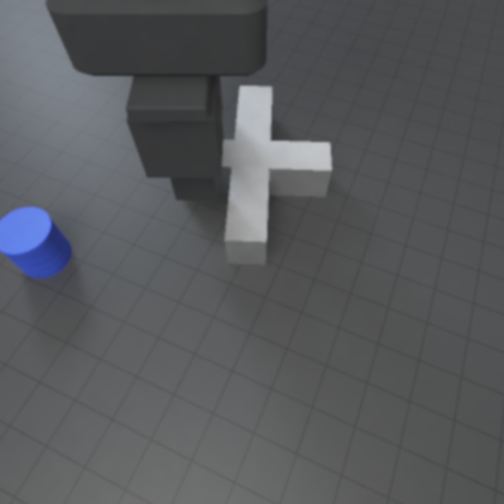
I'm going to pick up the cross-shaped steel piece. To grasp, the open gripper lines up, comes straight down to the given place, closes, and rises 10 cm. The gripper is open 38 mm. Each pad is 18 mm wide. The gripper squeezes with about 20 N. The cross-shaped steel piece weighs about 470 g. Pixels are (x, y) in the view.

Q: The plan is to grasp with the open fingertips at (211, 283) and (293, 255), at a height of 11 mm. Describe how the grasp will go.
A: A finger catches its edge, and pushes it aside.
